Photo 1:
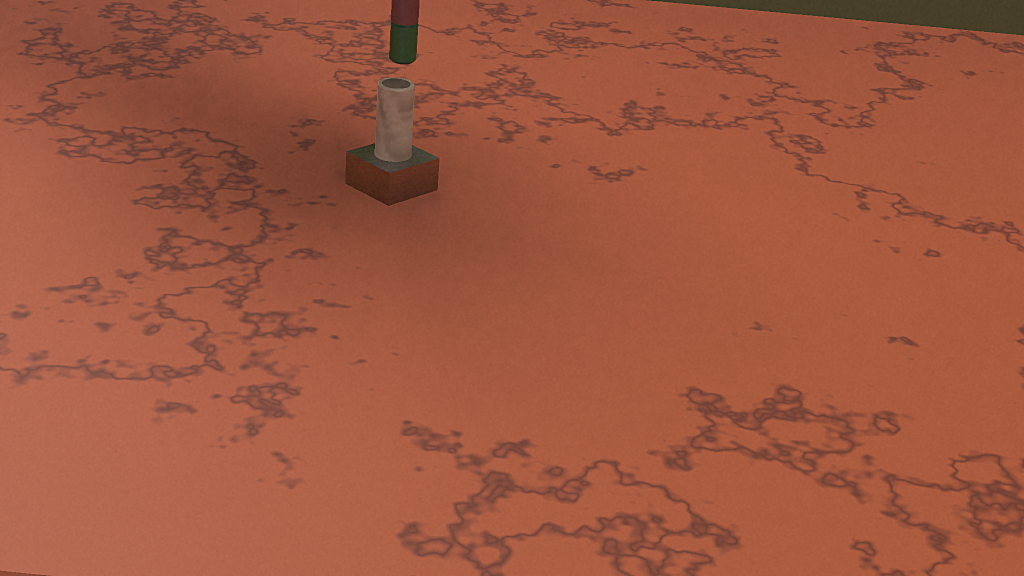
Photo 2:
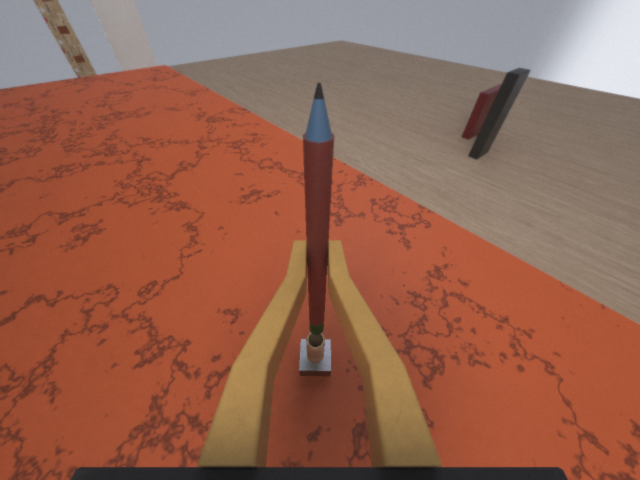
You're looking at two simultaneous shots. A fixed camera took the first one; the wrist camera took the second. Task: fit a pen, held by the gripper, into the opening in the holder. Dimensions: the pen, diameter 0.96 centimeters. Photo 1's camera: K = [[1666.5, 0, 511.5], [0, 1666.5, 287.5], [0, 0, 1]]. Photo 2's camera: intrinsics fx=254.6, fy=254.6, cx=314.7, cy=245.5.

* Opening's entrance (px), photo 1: [396, 83]
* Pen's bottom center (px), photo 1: [402, 60]
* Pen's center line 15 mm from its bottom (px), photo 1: [404, 19]
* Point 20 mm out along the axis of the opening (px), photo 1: [398, 29]
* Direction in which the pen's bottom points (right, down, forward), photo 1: [-0.08, 0.89, 0.45]
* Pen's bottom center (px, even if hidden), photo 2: [316, 328]
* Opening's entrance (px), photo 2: [315, 339]
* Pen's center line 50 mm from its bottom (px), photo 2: [317, 286]
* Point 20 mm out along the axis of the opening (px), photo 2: [315, 326]
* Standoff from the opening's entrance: 9.5 mm
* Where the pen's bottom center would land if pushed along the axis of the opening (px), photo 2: [316, 335]
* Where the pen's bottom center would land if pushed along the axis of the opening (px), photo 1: [401, 86]
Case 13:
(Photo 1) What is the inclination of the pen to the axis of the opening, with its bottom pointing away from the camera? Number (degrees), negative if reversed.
0
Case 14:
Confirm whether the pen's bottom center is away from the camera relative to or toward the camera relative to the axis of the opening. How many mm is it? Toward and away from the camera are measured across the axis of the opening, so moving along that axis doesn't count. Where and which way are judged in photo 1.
Toward, 2.8 mm
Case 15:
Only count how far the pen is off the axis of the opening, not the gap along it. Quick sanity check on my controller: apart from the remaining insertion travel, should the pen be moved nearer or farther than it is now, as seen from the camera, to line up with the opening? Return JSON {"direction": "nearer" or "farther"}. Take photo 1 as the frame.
{"direction": "farther"}
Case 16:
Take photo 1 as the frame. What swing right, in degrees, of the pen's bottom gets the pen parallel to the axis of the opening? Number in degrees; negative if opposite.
0
